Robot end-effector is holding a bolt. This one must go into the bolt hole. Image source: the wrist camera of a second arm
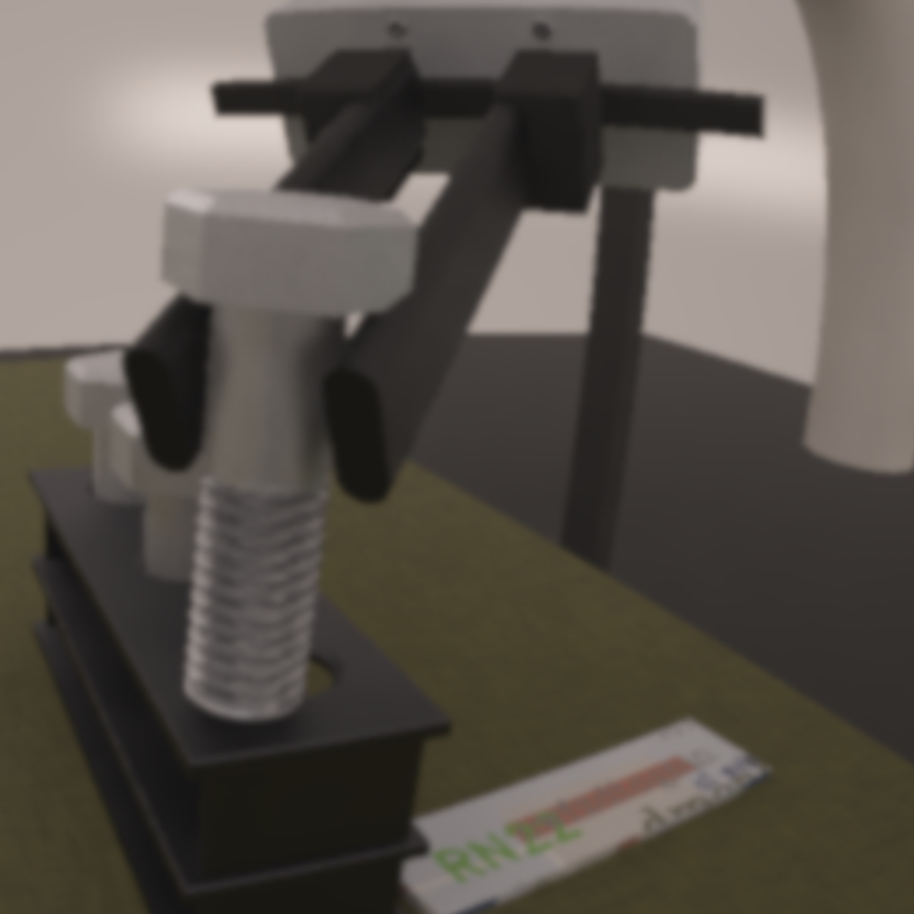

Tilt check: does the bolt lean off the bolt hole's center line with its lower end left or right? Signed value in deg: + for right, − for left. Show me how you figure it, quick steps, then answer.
Lower end at (243, 691)
50 mm back along its center line: (274, 391)
If it were straight, that would be at (259, 389)
The difference has a component of 14.8 px right
At about 6.86 px/mm, that's 14.8 / 6.86 = 2.2 mm
Its top leans asin(2.2 / 50) = 3° that way, so its lower end points left
Answer: -3
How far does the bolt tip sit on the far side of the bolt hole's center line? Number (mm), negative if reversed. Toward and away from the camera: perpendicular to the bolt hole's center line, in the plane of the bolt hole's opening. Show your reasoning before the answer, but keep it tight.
Lower end at (243, 691), bolt hole at (275, 664)
Gap along the axis ≈ 1.4 mm
Pushed straight in, it lands at (243, 698)
Its miss has a component of 35.9 px towards the camera
Scale that way ≈ 2.83 px/mm
Offset = 35.9 / 2.83 = 12.7 mm
Answer: -12.7
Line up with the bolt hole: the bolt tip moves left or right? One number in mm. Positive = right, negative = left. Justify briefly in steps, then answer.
Lower end at (243, 691), bolt hole at (275, 664)
Gap along the axis ≈ 1.4 mm
Pushed straight in, it lands at (243, 698)
Its miss has a component of 30.0 px left
Scale that way ≈ 5.92 px/mm
Offset = 30.0 / 5.92 = 5.1 mm
Answer: 5.1
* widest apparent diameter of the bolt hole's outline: 120 px
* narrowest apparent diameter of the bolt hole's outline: 56 px
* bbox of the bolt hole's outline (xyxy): [215, 638, 335, 694]
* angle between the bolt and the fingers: 66°
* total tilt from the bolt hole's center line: 3°
